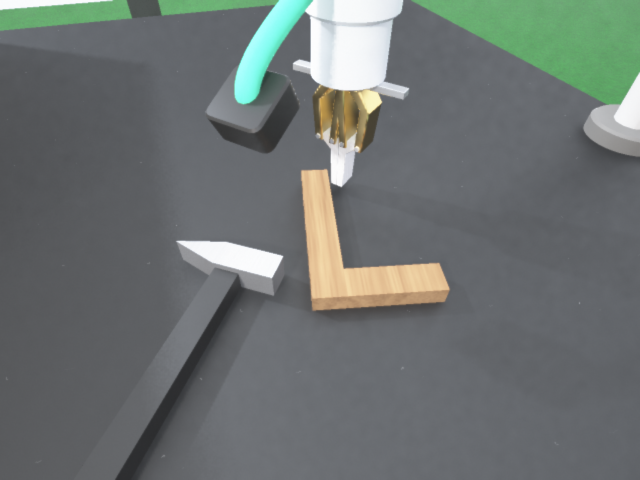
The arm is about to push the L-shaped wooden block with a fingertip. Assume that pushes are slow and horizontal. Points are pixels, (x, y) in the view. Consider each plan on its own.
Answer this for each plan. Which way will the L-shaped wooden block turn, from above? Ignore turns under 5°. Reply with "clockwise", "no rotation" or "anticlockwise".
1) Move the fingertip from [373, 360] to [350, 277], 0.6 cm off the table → no rotation
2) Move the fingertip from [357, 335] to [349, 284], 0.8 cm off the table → no rotation
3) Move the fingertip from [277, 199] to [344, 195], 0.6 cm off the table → clockwise
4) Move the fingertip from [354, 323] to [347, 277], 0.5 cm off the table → no rotation
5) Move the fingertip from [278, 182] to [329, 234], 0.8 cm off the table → clockwise
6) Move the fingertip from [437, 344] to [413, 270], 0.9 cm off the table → anticlockwise
